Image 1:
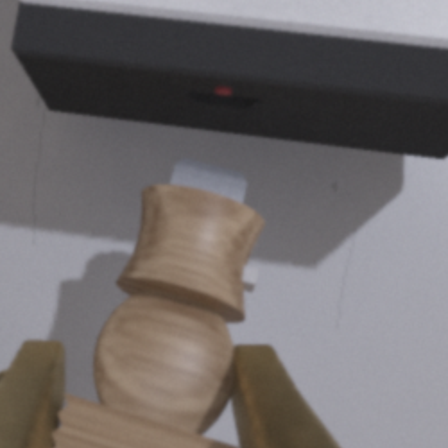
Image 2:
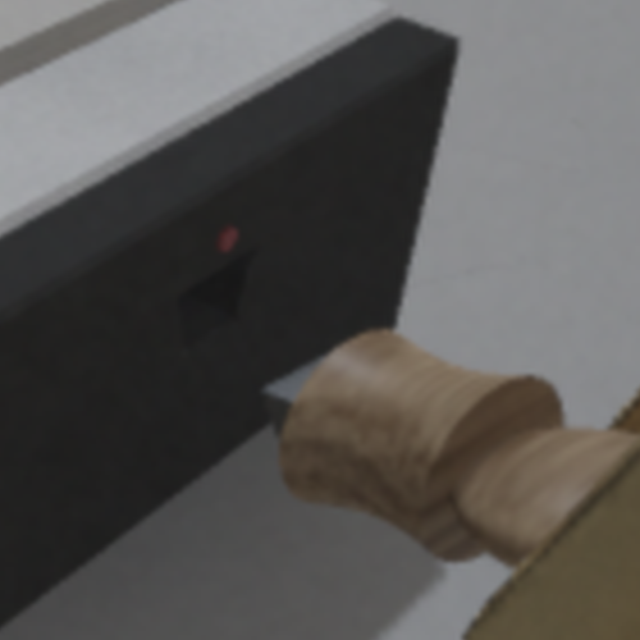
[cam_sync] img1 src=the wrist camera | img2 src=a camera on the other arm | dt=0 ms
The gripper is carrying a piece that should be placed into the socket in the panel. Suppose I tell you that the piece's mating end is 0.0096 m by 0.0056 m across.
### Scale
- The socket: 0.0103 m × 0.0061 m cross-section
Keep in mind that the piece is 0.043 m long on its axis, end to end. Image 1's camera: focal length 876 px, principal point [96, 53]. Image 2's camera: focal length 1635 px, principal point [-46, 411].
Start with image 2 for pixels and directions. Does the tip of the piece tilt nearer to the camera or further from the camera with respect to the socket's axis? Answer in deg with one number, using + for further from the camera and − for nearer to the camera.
+14
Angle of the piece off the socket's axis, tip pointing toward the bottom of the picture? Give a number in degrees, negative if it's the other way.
+6
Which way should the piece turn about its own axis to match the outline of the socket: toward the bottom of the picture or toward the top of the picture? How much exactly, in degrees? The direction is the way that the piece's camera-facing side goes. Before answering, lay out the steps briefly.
Across its tip, its midline runs from [296, 371] to [297, 422]
Matched to the socket, that would run from [295, 371] to [298, 422]
So it's rolled about 2° toward the top of the picture
Answer: 2° down
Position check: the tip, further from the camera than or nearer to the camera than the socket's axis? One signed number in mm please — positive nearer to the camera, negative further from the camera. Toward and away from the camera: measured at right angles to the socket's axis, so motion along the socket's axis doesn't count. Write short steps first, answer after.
Image 2: tip at [297, 397], socket at [215, 303]
Image 1: tip at [211, 171], socket at [221, 101]
Let g be the gap along the axis, d the offset away from image 2's camera, and s the offset downward in image 2
s ≈ 3.6 mm
In image 2 it looks 9.0 mm out along the axis: 0.9 g + 0.44 d - 0.01 s = 9.0
In image 1 it looks -0.3 mm across the axis (right is positive): 0.77 d - 0.64 s = -0.3
Solving: g = 8.8 mm, d = 2.6 mm
Answer: -2.6
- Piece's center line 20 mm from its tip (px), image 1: [175, 316]
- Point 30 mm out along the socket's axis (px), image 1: [195, 336]
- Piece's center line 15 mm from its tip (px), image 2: [458, 456]
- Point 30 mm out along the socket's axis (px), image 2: [562, 477]
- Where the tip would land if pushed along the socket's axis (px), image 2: [207, 350]
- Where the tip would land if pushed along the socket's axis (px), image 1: [218, 108]
